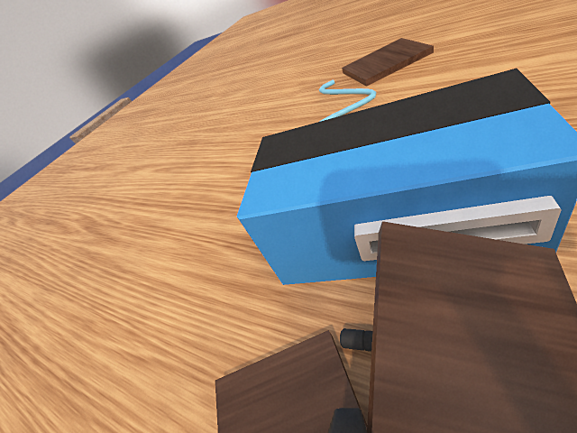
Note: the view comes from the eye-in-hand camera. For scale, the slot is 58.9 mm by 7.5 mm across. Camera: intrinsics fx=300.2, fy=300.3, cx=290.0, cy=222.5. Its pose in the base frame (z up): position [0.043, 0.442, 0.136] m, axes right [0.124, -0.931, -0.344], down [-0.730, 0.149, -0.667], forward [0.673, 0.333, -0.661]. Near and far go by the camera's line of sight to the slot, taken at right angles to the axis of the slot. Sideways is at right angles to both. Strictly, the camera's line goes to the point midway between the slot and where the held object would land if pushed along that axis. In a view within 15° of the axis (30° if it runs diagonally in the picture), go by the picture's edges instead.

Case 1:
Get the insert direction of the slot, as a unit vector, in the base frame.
[1.00, 0.00, 0.00]

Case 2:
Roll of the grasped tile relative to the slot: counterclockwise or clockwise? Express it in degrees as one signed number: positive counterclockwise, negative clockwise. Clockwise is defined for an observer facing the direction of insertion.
-20

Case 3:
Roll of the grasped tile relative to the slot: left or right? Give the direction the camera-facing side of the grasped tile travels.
right

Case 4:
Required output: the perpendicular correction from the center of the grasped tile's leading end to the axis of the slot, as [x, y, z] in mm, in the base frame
[0.0, 3.6, -3.6]

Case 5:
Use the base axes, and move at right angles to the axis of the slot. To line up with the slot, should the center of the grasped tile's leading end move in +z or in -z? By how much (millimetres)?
-z, 3.6 mm

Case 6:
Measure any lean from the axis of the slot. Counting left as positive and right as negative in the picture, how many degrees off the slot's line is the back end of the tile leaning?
6°

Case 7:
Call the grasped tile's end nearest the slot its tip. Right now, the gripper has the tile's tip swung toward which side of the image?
Right

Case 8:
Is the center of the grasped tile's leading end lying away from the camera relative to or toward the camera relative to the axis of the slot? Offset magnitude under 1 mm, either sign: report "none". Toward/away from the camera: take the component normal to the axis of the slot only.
toward

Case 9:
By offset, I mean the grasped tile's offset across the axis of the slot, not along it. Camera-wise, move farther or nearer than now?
Farther
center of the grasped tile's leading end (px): (460, 239)
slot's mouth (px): (447, 238)
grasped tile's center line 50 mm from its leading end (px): (485, 386)
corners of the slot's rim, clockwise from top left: (369, 242), (539, 220), (535, 234), (372, 252)
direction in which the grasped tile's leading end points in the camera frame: [0.23, -0.74, 0.63]
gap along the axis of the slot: 4.3 mm
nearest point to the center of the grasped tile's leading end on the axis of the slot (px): (449, 247)
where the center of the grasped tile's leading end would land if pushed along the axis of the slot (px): (457, 231)
